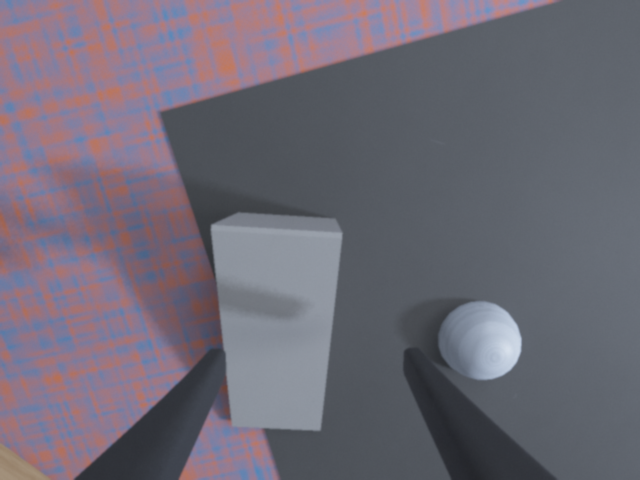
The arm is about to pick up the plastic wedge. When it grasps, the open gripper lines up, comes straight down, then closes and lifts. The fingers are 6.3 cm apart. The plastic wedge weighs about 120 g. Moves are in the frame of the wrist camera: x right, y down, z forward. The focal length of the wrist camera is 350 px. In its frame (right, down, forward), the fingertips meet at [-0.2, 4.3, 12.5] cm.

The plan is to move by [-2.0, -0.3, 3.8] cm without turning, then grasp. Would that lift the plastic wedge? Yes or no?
Yes
